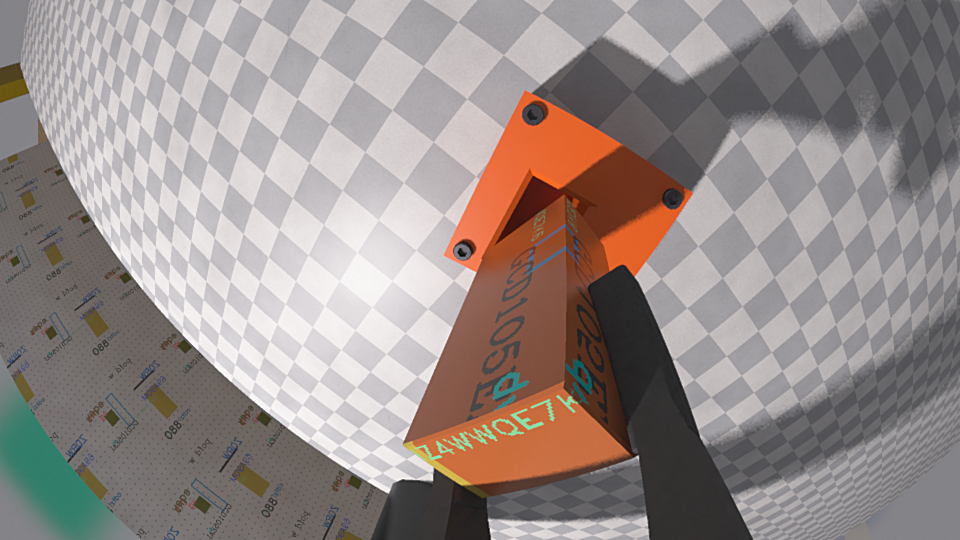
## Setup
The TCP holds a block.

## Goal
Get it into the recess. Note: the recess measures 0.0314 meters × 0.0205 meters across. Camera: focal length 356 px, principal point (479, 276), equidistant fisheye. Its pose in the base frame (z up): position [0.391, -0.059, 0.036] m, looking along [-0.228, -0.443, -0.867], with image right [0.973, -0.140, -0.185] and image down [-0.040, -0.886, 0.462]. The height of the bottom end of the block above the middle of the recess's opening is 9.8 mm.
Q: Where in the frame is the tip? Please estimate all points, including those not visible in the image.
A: (543, 248)
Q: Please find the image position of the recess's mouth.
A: (537, 233)
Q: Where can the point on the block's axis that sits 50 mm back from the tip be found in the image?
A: (528, 367)
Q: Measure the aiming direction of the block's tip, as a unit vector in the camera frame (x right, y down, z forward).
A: [0.21, -0.50, 0.84]
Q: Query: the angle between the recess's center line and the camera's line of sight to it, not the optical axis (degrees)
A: 20.8°
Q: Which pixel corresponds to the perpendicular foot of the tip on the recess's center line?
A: (536, 244)
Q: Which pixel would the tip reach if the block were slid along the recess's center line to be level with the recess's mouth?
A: (544, 236)
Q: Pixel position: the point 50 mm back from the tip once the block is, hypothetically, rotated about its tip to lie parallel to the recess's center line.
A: (535, 358)
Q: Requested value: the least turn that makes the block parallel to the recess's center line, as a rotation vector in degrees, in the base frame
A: [-2, 2, 0]
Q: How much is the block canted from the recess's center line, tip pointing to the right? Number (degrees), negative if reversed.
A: 1.3
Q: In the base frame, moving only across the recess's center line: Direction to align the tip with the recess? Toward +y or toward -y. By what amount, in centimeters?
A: +y, 0.13 cm
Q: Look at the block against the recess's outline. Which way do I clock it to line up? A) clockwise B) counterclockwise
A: B
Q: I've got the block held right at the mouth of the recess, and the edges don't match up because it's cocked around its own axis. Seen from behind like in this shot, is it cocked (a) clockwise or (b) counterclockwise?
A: a
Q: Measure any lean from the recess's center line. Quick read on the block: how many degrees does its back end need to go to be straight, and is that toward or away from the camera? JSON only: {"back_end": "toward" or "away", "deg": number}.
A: {"back_end": "toward", "deg": 2.7}
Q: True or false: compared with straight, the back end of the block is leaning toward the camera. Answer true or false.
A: false
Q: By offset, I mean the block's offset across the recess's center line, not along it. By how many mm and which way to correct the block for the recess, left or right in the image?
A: 2.3 mm left
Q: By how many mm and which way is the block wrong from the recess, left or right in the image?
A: 2.3 mm right
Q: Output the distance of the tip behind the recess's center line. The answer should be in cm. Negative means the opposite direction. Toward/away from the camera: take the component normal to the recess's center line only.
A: 0.10
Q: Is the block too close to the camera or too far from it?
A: Too far
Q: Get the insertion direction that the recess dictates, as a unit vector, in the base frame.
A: [0.00, 0.00, -1.00]
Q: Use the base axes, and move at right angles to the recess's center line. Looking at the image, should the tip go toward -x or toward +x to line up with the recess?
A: -x
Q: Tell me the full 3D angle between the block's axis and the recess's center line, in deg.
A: 3.0°
